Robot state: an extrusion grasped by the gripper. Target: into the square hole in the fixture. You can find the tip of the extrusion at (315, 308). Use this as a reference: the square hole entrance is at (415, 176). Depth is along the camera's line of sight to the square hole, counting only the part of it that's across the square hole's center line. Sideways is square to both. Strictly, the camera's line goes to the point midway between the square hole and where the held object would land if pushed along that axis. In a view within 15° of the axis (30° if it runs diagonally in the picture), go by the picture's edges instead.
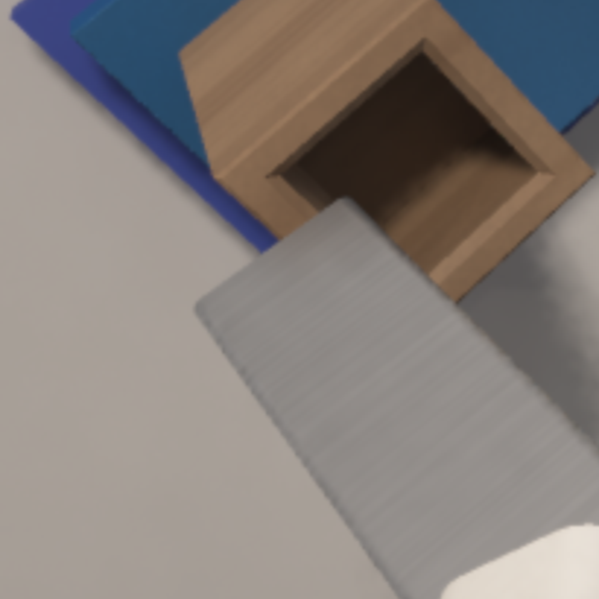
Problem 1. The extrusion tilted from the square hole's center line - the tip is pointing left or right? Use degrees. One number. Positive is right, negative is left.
-8
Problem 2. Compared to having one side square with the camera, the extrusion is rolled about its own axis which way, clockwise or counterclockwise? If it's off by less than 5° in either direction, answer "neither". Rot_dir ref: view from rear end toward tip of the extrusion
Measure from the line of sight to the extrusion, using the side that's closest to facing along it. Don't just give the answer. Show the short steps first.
Across its tip, its midline runs from (236, 366) to (390, 253)
Square to the camera, that would run from (239, 369) to (387, 250)
So it's rolled about 3° clockwise
=> neither
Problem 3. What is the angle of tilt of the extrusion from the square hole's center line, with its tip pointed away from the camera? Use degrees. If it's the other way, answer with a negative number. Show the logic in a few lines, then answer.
If it were straight, the extrusion would be seen about 20° from end-on
It's seen about 34° from end-on
Its rear end leans 34 - 20 = 14° farther from the camera, so its tip points closer to the camera
=> -14
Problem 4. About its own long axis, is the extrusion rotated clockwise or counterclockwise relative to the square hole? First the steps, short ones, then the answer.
Across its tip, its midline runs from (236, 366) to (390, 253)
Matched to the square hole, that would run from (245, 375) to (382, 243)
So it's rolled about 10° clockwise
=> Clockwise
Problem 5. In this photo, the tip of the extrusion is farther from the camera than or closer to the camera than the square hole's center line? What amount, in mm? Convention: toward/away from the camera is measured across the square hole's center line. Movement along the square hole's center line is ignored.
Farther, 5.3 mm
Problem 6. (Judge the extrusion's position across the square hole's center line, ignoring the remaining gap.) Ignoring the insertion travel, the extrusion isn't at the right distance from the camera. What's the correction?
Bring it closer to the camera.
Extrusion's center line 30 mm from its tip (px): (469, 490)
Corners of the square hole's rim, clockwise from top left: (281, 178), (424, 52), (540, 175), (406, 299)
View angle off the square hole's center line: 18°
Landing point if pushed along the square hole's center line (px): (311, 298)
